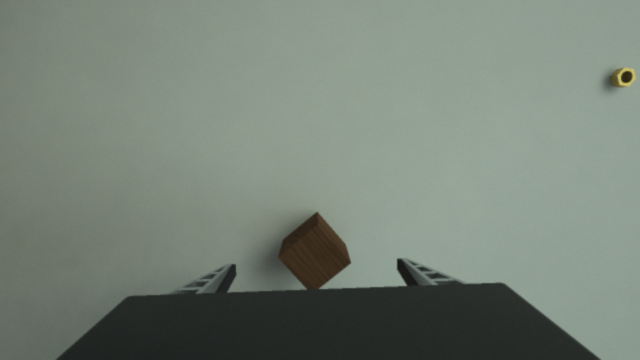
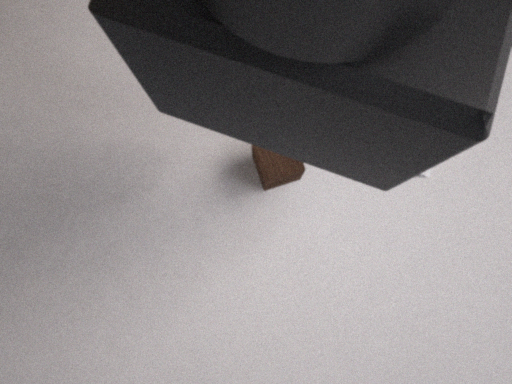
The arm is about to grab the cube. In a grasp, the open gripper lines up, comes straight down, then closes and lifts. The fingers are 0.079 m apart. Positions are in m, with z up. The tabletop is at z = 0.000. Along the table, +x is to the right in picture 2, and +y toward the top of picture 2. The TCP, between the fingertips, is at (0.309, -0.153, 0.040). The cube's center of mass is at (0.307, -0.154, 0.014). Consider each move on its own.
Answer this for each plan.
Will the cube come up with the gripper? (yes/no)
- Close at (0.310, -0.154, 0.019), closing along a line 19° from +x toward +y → yes
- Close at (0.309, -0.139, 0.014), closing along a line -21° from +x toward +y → no
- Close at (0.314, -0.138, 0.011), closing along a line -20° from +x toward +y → no
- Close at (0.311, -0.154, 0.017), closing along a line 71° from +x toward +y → yes
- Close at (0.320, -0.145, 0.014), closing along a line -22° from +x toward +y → no
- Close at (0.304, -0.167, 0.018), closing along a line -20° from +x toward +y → no
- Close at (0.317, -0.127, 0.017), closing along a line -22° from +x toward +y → no
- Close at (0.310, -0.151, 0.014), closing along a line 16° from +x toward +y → yes
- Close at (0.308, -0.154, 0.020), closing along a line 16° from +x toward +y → yes
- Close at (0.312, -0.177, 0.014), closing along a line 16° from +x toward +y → no
